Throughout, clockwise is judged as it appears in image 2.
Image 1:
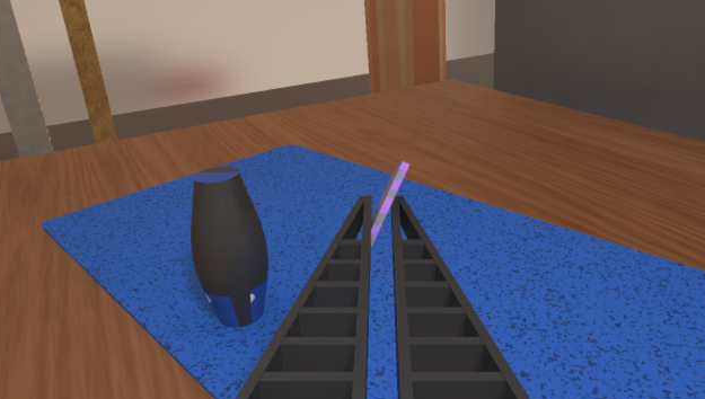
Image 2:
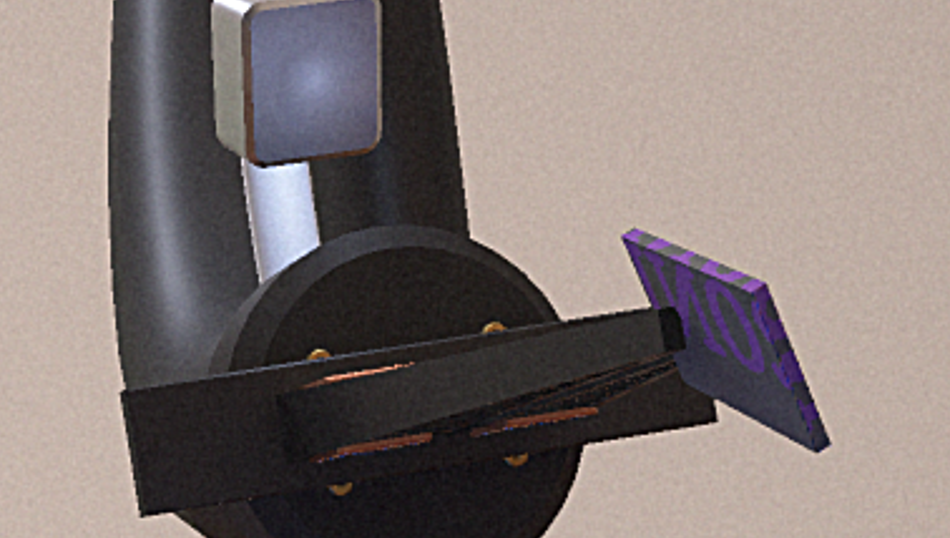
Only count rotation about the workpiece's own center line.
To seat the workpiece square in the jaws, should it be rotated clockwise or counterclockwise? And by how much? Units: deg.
clockwise, 25 degrees
